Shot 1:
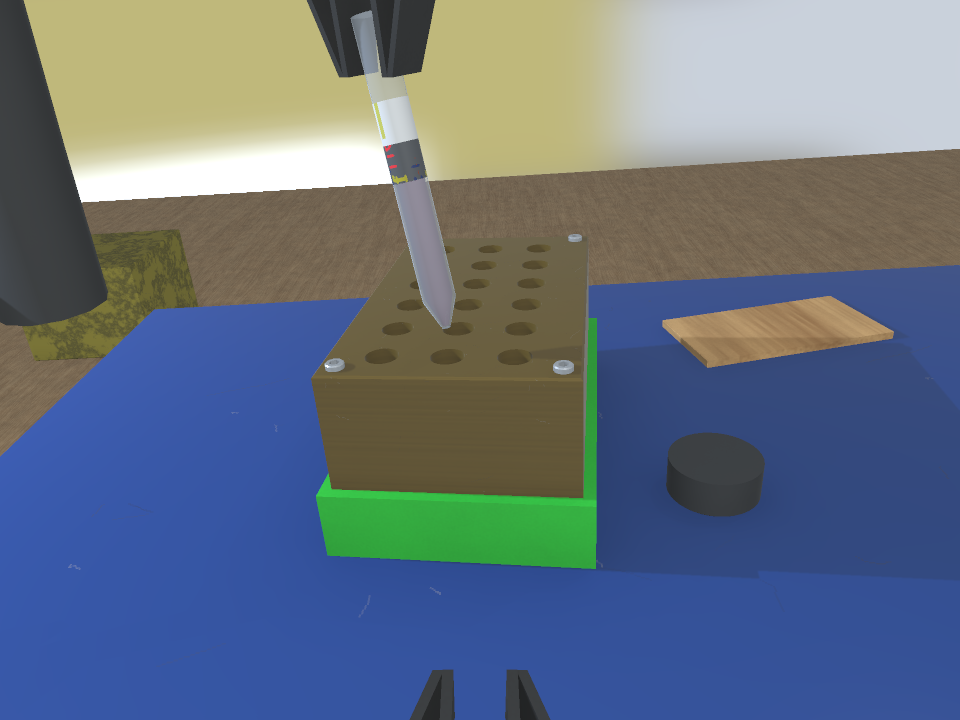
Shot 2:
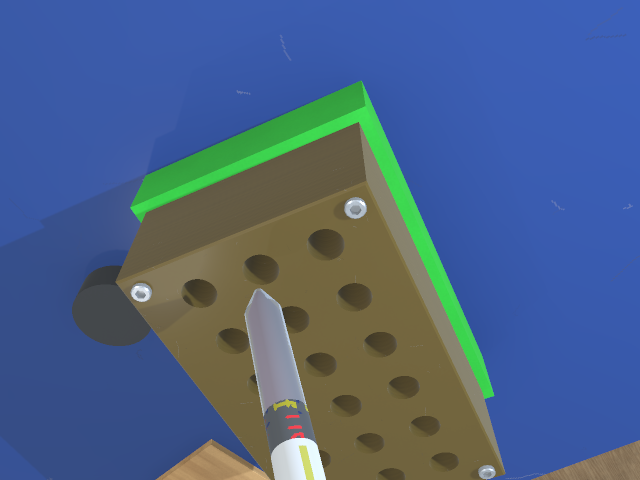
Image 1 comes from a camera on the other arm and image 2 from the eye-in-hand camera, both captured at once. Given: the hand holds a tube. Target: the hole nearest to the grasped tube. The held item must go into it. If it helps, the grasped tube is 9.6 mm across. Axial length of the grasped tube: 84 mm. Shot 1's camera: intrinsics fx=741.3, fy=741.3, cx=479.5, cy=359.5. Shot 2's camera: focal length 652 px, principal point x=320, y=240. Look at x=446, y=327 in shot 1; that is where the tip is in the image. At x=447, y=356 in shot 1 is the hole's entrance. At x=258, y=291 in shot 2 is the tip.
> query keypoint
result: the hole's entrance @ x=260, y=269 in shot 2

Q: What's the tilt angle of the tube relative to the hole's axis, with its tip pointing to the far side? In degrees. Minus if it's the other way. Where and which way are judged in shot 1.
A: -9

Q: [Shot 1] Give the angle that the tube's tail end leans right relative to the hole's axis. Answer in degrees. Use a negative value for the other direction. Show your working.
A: Tip at x=446, y=327
50 mm back along its center line: x=402, y=151
If it were straight, that would be at x=430, y=150
The difference has a component of 27.9 px left
At about 3.81 px/mm, that's 27.9 / 3.81 = 7.3 mm
Its tail end leans asin(7.3 / 50) = 8° that way, so its tip points right
Final answer: -8

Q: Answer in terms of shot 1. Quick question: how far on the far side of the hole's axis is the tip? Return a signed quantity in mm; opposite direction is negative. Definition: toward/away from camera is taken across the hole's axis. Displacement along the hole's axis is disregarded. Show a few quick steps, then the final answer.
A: Shot 1: tip at x=446, y=327, hole at x=447, y=356
Shot 2: tip at x=258, y=291, hole at x=260, y=269
Let g be the gap along the axis, d the offset away from shot 1's camera, and s the offset to the right in shot 1
s ≈ 0.5 mm
In shot 1 it looks 8.4 mm out along the axis: 0.9 g + 0.44 d = 8.4
In shot 2 it looks 0.2 mm across the axis (right is positive): 0.72 d - 0.69 s = 0.2
Solving: g = 9.0 mm, d = 0.8 mm
Final answer: 0.8
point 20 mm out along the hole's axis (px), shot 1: x=441, y=292
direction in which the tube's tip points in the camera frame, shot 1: [0.22, 0.93, 0.29]
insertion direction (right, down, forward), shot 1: [0.06, 0.89, 0.44]
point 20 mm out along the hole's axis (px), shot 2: x=254, y=316
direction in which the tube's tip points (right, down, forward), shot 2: [-0.21, -0.56, 0.80]
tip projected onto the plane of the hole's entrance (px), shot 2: x=261, y=272
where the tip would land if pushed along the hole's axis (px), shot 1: x=448, y=355
